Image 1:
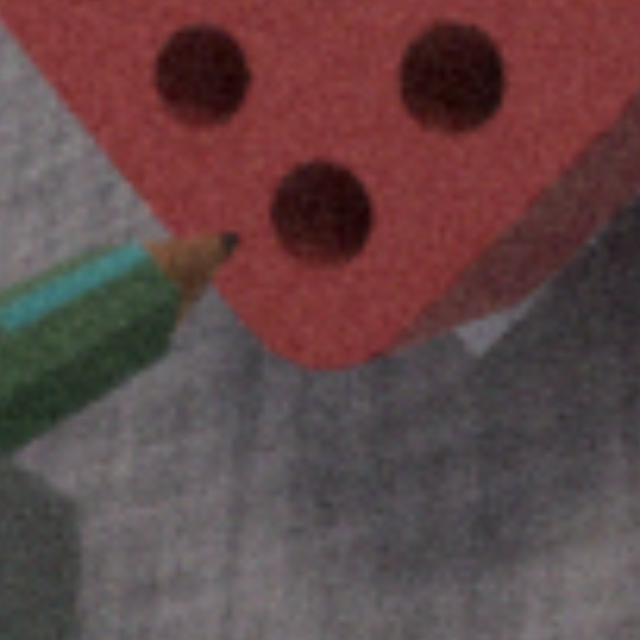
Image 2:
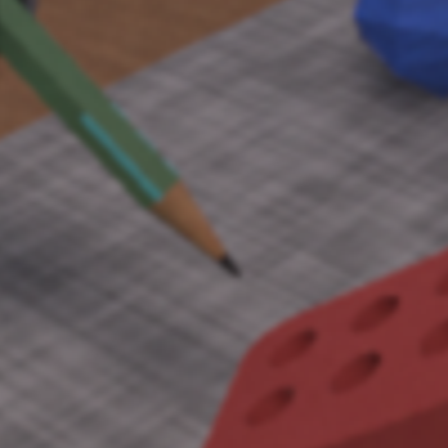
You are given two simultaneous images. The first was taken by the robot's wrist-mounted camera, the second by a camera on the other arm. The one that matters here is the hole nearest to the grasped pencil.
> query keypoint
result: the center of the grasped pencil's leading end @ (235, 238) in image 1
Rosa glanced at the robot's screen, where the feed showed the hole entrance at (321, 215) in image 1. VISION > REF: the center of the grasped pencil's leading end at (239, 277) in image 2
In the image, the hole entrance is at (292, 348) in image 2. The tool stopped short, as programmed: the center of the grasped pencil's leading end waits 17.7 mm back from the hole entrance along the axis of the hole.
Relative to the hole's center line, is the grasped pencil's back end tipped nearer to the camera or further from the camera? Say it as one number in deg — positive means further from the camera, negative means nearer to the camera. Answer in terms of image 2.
7
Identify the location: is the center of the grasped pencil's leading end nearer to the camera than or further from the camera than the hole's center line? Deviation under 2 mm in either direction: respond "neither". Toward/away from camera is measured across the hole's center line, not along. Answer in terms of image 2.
neither
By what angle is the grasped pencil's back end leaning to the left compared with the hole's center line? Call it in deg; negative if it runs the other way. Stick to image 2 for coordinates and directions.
7
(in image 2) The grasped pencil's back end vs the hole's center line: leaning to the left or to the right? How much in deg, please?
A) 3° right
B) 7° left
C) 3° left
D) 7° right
B
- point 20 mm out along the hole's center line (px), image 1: (220, 232)
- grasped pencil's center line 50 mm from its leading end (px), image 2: (57, 80)
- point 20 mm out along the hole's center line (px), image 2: (235, 267)
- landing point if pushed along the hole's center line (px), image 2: (290, 348)
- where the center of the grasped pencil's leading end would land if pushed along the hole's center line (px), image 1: (323, 222)
